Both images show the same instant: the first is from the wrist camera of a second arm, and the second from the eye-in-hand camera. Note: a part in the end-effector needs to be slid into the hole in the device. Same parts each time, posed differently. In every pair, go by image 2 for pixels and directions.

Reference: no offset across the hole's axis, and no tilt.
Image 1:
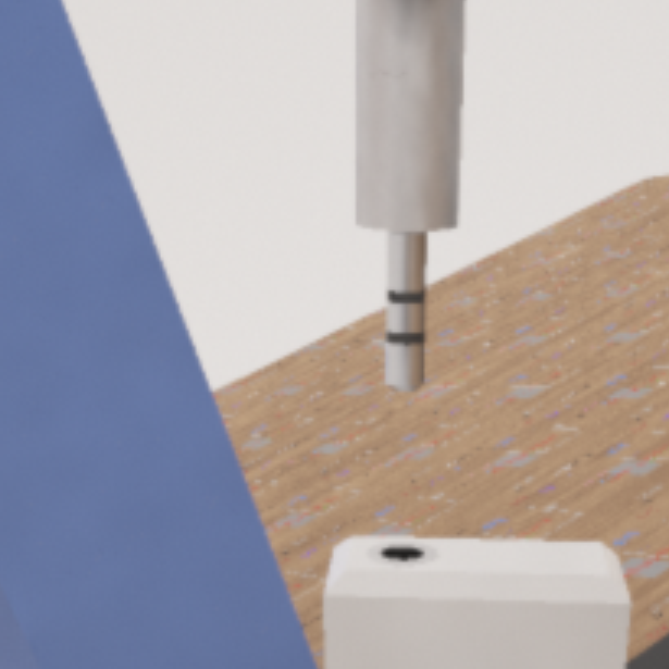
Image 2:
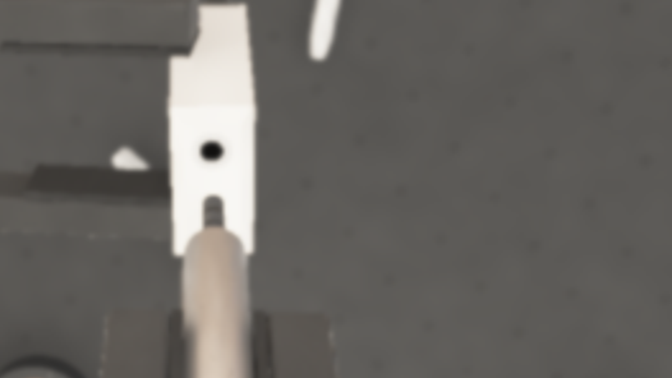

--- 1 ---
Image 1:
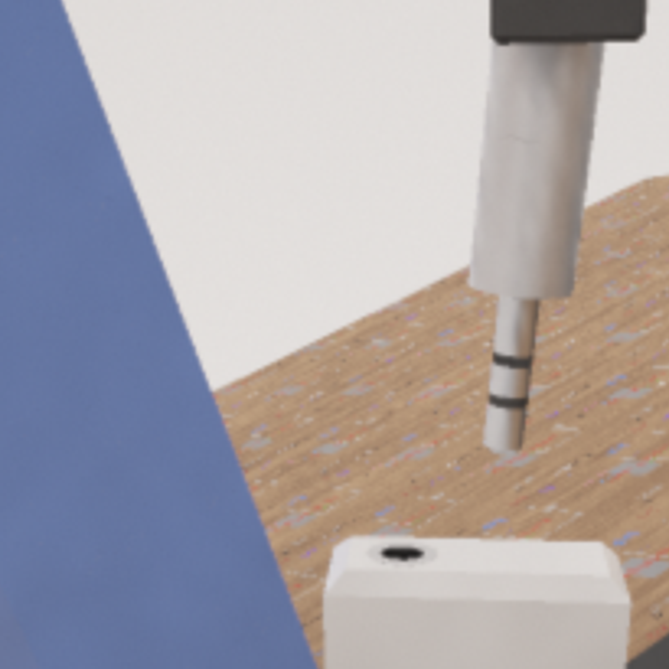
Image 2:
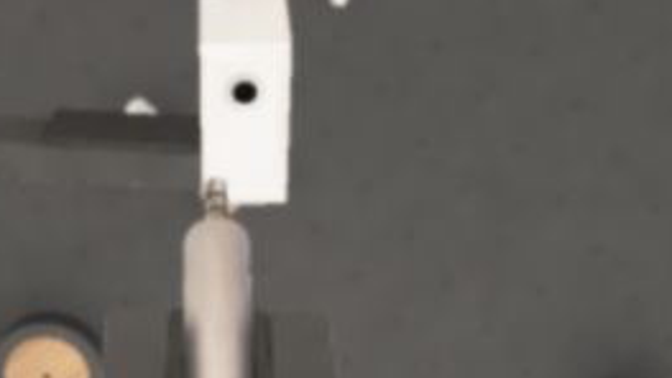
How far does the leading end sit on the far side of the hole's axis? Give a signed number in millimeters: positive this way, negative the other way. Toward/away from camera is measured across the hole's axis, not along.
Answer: 8.7
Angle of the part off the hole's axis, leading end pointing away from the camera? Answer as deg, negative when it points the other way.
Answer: -4
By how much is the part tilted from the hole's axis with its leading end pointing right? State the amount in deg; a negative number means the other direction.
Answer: 1
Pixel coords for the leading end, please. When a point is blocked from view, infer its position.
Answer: [216, 183]
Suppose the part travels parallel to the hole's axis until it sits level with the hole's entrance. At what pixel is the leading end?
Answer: [215, 144]
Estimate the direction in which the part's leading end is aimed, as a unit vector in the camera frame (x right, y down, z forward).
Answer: [0.03, -0.70, 0.71]

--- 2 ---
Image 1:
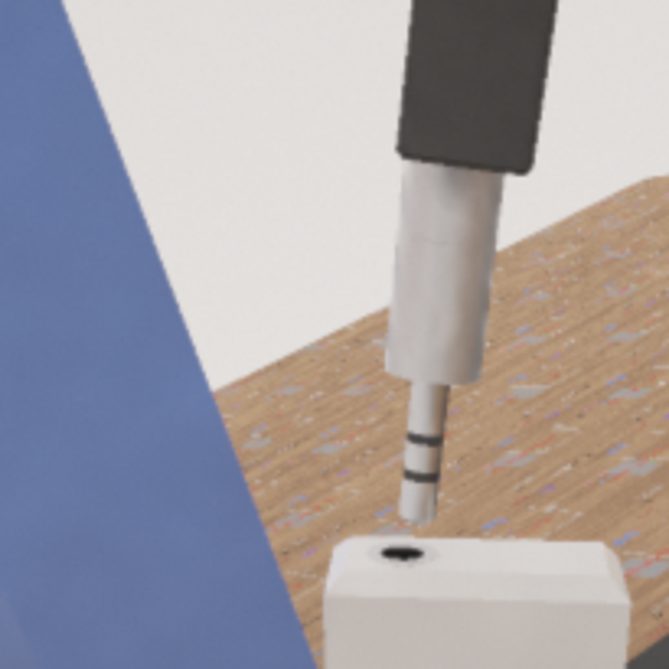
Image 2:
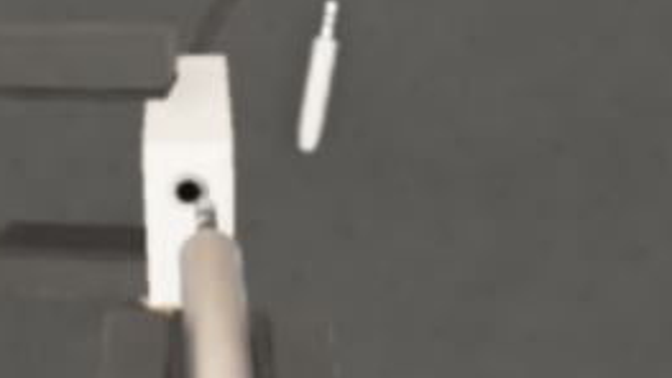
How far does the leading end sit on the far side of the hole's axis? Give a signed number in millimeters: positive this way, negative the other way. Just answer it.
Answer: 1.2
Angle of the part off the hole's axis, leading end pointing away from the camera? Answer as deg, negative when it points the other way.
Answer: -5
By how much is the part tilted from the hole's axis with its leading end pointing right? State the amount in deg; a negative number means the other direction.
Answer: -2
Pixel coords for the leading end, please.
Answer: [204, 205]
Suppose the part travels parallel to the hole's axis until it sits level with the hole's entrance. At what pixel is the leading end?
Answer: [204, 198]
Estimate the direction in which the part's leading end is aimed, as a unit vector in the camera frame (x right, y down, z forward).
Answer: [-0.02, -0.61, 0.79]

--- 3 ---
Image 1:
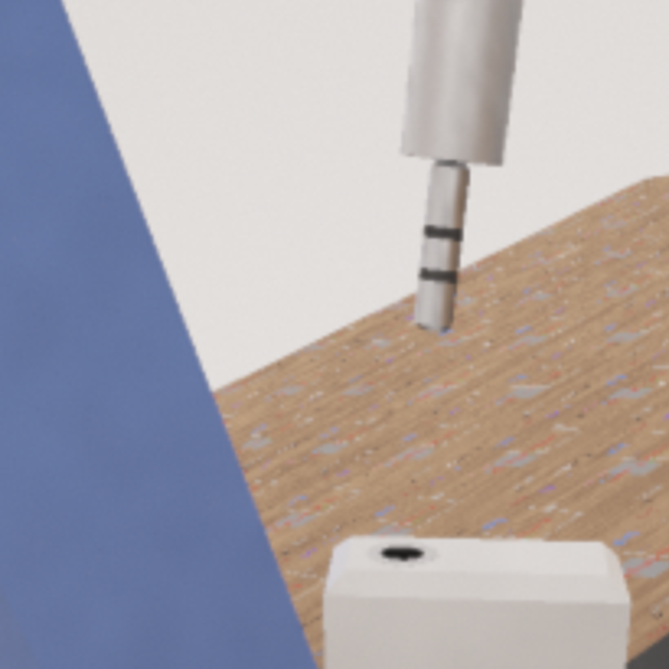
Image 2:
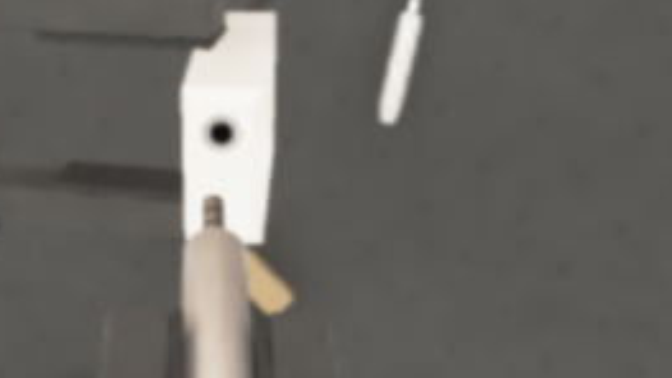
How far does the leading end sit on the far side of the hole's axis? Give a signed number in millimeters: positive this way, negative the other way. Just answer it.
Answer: 2.2
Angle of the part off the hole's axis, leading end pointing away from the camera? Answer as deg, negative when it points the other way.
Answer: -4
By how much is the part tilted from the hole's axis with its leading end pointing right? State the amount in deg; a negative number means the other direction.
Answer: -7
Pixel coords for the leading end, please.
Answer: [213, 201]
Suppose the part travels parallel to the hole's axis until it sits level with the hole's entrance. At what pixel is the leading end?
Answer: [224, 146]
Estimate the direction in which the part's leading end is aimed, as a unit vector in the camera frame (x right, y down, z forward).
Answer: [0.02, -0.62, 0.78]

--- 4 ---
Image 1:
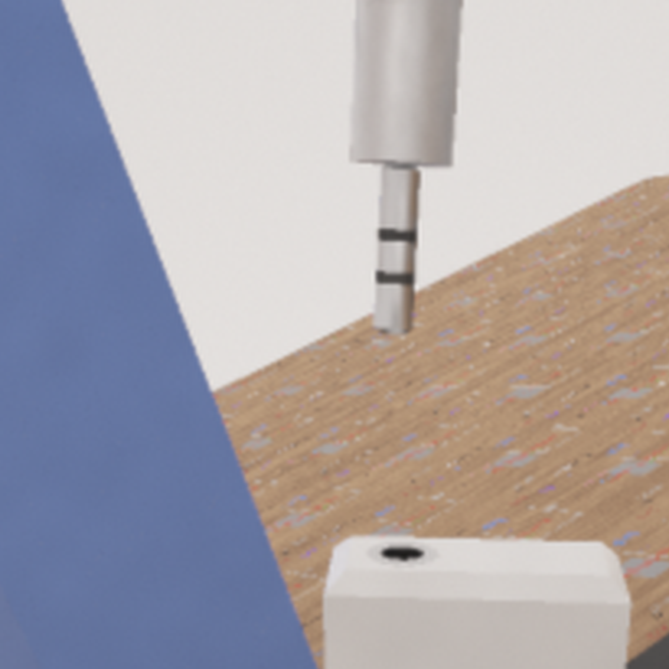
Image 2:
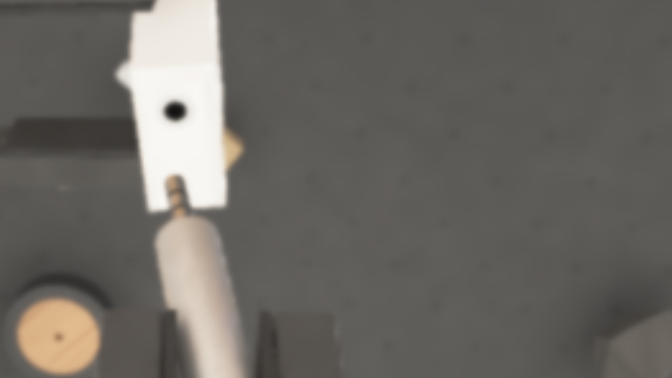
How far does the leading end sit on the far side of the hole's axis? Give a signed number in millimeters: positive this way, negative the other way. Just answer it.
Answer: -1.1
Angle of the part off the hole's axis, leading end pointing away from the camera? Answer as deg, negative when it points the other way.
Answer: -1
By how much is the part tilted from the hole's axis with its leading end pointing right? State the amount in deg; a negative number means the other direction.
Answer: -8
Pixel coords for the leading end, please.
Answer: [173, 180]
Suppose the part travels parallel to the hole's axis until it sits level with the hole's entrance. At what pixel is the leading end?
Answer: [174, 105]
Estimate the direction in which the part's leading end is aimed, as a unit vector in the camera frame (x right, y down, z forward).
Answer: [-0.13, -0.71, 0.69]

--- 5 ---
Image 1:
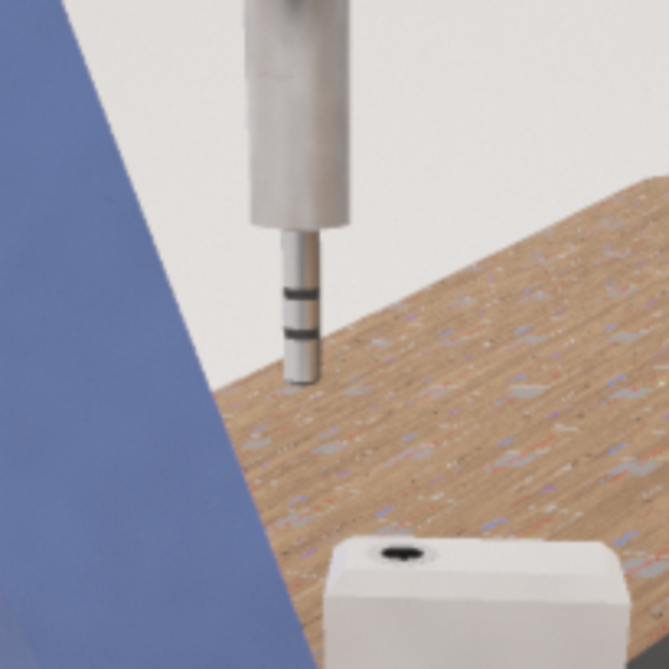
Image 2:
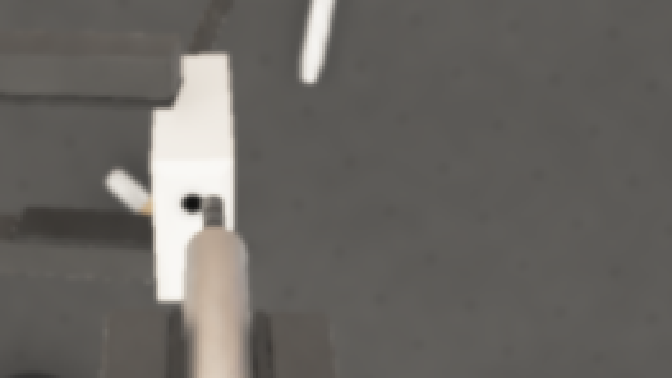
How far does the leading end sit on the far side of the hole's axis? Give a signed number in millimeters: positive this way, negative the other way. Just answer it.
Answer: -9.5
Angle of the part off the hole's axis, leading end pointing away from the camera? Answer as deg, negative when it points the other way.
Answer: 0
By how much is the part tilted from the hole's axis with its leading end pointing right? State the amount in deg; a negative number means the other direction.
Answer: 0
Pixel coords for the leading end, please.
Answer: [213, 201]
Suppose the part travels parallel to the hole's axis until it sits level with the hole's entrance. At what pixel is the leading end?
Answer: [211, 152]
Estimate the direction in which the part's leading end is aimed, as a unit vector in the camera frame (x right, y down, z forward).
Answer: [0.02, -0.62, 0.78]
